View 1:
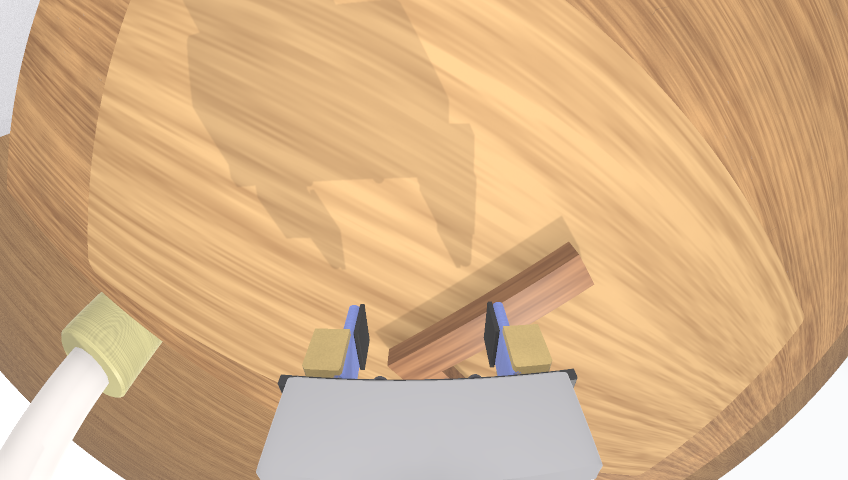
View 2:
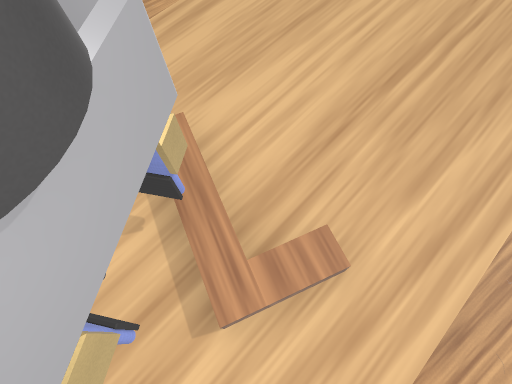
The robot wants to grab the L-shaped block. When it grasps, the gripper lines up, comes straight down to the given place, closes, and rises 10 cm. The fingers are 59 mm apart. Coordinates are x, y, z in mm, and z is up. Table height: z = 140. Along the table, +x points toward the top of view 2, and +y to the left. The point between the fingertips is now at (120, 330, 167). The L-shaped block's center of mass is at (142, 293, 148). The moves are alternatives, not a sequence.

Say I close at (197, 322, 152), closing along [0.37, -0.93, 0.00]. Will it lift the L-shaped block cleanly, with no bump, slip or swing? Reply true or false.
true

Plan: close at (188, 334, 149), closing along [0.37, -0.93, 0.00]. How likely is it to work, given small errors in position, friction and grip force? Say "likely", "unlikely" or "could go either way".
likely

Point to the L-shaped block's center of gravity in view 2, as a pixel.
(224, 222)

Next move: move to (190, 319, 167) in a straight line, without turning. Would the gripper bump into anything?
No.

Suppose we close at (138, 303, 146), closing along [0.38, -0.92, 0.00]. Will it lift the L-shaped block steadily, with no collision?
Yes.

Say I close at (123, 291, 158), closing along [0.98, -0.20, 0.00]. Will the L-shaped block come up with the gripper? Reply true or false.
false

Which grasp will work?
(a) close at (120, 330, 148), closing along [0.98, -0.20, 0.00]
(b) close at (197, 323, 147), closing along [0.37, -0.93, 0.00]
(b)

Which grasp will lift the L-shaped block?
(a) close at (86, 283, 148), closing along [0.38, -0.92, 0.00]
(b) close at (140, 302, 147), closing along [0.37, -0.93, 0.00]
(b)

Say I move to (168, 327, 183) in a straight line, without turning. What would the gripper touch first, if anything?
Nothing
